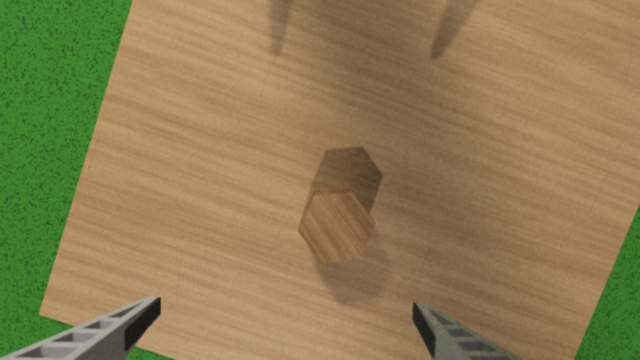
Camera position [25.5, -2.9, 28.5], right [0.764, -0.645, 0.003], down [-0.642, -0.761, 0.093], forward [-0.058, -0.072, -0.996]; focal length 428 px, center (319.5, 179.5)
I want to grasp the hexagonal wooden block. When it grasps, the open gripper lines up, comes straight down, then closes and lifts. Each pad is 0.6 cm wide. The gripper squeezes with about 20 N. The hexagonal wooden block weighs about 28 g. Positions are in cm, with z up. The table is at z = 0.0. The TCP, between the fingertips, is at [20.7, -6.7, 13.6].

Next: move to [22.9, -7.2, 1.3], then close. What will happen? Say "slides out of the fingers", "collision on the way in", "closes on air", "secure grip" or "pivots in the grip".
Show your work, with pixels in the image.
Open fingertips: [261, 216] and [401, 219]
Their height above the table: 1.3 cm
Way in: clear.
The fingers overlap it by 1.9 cm from their tips.
Width at the pads: 4.5 cm
Once gripped, the pads press on it about 10° from head-on.
Weight: about 28 g
Center of mass: [335, 222], 0.2 cm horizontally from the middle of where it's gripped
The pads can hold that.
Answer: secure grip

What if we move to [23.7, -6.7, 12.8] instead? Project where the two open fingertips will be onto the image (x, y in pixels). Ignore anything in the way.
[228, 247] and [468, 252]

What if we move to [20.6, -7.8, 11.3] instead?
[197, 306] and [414, 311]

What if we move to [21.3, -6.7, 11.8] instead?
[188, 278] and [413, 284]
